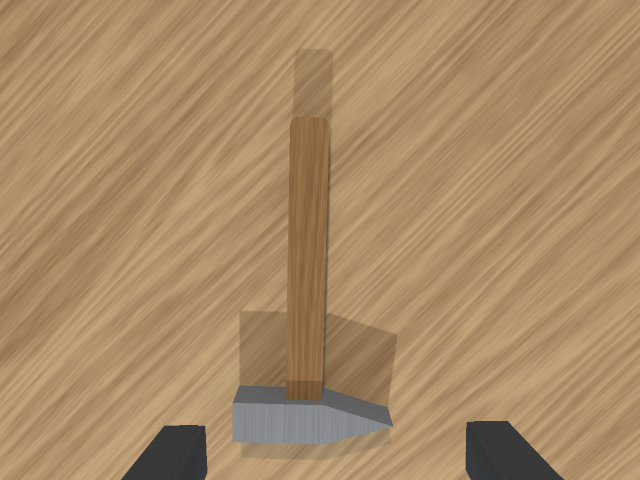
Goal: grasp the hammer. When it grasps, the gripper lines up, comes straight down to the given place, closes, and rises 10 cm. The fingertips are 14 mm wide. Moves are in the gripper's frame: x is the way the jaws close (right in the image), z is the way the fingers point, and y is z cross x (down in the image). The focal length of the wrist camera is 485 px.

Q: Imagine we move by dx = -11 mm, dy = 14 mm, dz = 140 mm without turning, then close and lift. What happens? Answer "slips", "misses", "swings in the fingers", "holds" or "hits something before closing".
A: holds

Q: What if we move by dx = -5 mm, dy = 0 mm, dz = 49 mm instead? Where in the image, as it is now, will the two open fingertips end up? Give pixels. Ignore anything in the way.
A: (223, 377) and (412, 374)

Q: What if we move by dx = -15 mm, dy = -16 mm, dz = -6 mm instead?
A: (139, 404) and (414, 400)
